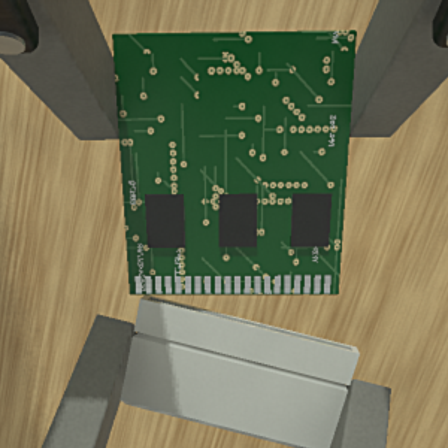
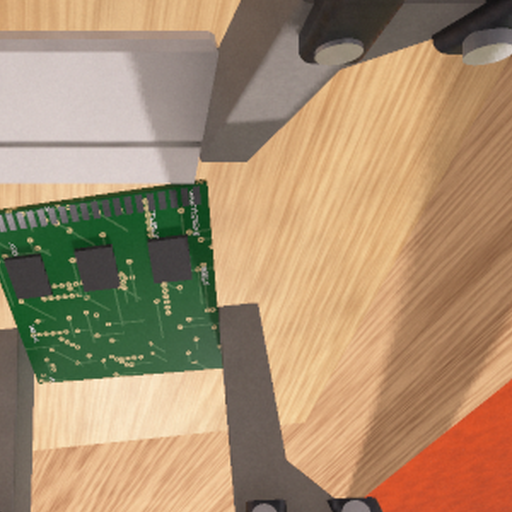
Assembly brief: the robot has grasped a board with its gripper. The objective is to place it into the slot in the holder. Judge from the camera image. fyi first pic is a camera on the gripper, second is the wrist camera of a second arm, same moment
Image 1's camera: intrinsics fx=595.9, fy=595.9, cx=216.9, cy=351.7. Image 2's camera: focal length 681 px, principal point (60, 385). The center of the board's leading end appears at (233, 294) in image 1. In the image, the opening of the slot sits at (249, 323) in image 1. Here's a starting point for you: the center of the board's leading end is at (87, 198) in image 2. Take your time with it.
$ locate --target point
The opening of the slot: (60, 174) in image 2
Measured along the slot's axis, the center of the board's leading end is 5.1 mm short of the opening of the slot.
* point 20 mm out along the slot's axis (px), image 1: (274, 227)
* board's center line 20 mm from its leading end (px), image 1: (233, 193)
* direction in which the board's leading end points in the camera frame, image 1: [0.01, 0.93, 0.37]
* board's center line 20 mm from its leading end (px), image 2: (106, 283)
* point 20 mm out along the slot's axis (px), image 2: (60, 259)
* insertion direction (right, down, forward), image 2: [0.00, -0.59, -0.80]
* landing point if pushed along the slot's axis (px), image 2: (87, 174)
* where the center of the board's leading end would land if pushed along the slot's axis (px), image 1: (227, 317)
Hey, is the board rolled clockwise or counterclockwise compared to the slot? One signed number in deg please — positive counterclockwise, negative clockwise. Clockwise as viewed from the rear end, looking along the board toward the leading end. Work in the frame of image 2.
5
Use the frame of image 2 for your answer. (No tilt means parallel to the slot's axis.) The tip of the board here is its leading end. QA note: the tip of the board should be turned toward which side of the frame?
Right
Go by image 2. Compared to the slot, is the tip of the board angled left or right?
Left.
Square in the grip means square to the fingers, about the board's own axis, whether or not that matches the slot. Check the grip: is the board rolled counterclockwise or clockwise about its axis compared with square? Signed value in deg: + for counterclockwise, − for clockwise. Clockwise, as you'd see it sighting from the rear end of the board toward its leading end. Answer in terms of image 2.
0
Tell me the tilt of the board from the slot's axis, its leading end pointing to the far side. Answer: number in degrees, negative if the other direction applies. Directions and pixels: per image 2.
6
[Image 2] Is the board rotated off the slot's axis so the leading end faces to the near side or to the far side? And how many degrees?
6° to the far side
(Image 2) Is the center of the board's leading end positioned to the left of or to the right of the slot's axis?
right
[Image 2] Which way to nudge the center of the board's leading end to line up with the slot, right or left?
left
